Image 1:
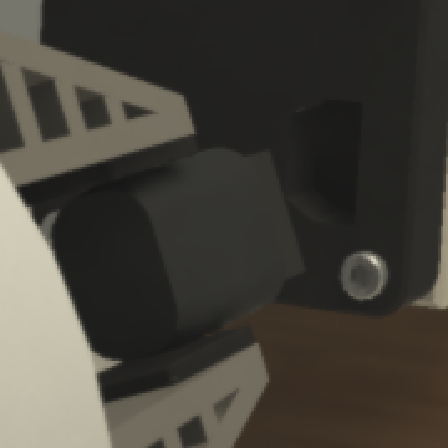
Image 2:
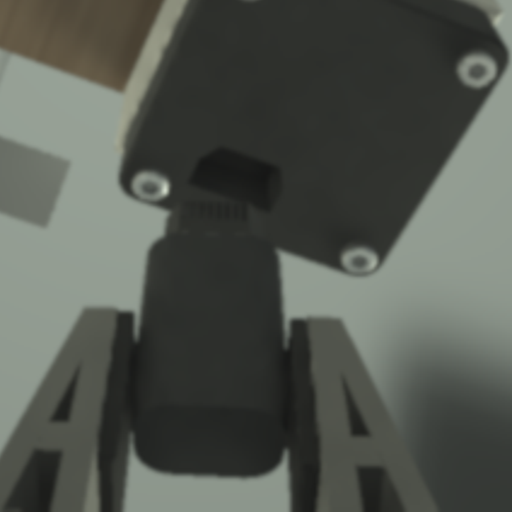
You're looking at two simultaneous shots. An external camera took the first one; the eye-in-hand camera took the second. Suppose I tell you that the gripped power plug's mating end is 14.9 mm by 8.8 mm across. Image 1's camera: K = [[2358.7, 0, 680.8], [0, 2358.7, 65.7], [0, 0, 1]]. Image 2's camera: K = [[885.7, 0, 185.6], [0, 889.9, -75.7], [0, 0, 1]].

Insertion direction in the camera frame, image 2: [0.03, -0.38, 0.93]
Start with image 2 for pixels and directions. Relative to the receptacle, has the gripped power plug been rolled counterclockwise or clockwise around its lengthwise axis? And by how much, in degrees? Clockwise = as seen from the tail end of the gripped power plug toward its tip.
21.6° counterclockwise
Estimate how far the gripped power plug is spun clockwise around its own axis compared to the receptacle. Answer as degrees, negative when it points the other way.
-21.6
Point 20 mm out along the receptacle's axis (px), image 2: (242, 263)
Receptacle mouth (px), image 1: (323, 160)
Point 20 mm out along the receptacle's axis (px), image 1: (254, 182)
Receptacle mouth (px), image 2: (239, 177)
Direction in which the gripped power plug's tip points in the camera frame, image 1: [0.23, -0.10, 0.97]
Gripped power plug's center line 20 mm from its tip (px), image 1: (181, 249)
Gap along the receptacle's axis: 16 mm
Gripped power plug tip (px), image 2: (214, 223)
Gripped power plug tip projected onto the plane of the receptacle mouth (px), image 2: (214, 160)
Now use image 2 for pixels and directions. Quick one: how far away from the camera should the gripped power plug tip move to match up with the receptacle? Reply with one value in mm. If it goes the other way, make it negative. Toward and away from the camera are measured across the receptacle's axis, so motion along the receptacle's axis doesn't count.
+4
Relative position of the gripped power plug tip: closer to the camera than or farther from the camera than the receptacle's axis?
Closer
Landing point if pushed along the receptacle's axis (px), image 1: (308, 199)
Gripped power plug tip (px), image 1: (255, 219)
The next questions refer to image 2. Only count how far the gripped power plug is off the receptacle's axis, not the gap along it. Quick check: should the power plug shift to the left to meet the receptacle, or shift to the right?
It should shift to the right.
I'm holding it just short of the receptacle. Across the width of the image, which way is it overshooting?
To the left.
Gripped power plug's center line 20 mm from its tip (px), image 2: (211, 330)
